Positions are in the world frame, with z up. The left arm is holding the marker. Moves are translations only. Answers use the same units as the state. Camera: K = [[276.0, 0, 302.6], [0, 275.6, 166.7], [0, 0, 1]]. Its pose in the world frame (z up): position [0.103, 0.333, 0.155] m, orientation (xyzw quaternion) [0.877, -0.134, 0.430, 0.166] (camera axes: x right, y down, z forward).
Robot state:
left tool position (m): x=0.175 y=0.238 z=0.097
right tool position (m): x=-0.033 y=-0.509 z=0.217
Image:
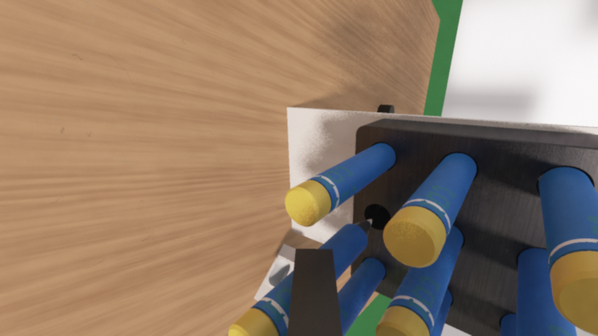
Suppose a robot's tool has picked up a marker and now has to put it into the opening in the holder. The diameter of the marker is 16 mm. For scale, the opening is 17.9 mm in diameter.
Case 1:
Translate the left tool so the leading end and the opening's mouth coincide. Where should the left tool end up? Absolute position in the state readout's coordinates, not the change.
x=0.184 y=0.235 z=0.097

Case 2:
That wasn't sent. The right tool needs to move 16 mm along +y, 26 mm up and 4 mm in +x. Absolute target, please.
x=-0.029 y=-0.493 z=0.243
